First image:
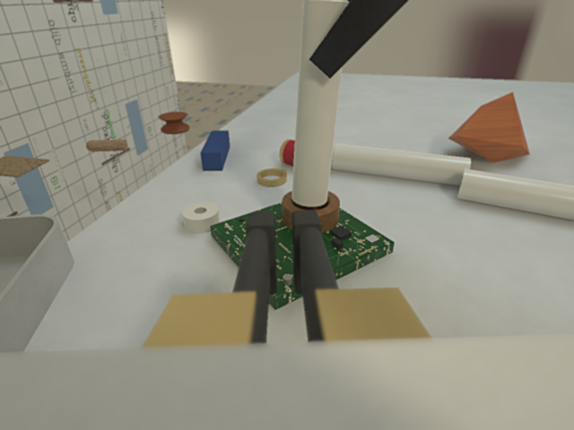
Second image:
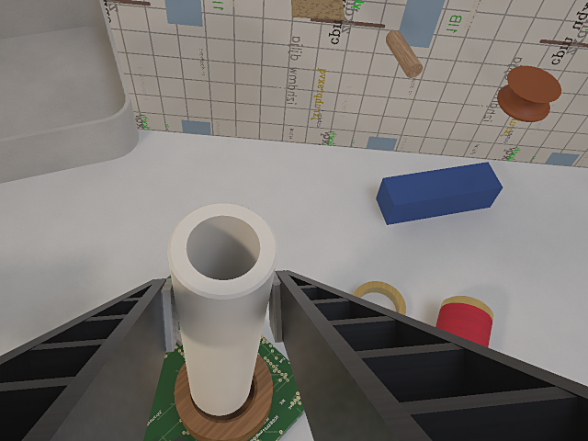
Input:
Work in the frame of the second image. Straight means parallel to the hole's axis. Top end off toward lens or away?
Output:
toward
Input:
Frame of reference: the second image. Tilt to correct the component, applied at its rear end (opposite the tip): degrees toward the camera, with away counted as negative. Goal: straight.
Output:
-3°
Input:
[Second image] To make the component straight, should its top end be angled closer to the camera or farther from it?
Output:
It should be angled farther from the camera.
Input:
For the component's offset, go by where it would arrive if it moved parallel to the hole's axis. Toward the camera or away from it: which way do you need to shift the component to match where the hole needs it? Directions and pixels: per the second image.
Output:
Toward
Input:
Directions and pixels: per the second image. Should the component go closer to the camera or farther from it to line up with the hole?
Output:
Closer
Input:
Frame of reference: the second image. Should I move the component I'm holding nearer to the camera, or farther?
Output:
I should move it nearer.
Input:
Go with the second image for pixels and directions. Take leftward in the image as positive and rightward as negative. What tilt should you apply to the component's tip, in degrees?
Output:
-2°
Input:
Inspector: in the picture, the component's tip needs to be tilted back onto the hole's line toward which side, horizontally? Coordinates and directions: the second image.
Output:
Right
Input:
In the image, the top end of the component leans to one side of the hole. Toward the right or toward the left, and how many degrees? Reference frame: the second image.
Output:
Toward the right, 2°
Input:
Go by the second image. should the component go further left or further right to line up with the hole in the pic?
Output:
further right
